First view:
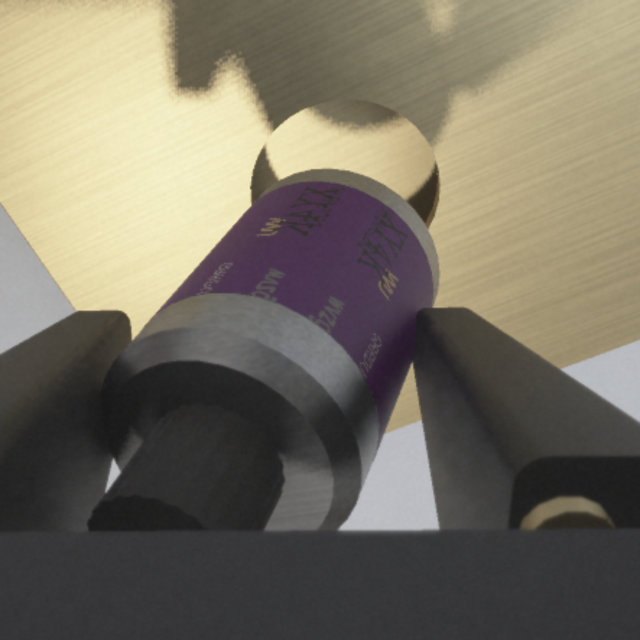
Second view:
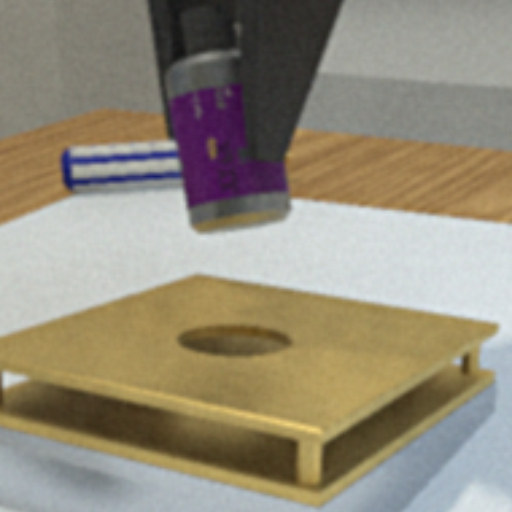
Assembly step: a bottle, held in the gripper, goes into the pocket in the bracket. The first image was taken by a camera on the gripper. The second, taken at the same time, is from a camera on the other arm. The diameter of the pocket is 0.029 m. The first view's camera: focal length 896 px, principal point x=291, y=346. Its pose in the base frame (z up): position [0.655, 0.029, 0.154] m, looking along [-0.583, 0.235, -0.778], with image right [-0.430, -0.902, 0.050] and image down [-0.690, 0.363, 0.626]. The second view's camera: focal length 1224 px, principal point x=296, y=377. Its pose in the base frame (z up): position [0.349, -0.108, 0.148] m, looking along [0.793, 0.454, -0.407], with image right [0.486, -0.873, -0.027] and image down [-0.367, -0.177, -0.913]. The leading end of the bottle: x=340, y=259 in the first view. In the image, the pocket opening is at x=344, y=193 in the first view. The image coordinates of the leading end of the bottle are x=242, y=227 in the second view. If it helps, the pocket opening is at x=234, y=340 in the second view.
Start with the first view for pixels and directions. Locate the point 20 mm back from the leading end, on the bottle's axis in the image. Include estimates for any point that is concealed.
x=290, y=342
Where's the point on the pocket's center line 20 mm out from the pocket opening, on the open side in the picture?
x=351, y=251
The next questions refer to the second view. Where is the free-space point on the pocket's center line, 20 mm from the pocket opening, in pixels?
x=236, y=261
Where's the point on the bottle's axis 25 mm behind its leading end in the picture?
x=225, y=125
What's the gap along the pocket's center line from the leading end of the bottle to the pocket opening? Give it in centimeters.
2.80 cm
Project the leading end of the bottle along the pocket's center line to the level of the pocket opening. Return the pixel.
x=240, y=336
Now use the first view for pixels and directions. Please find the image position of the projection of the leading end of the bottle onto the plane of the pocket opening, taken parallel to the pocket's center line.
x=333, y=176
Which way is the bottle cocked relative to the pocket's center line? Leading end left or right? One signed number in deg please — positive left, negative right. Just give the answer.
-18
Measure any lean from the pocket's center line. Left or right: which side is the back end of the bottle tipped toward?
Left
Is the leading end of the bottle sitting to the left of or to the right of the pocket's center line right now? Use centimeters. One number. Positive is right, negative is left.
-0.15
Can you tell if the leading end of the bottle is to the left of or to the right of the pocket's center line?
left
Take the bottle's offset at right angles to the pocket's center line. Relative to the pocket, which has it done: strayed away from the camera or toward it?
toward
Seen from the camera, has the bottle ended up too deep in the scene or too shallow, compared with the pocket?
Too shallow
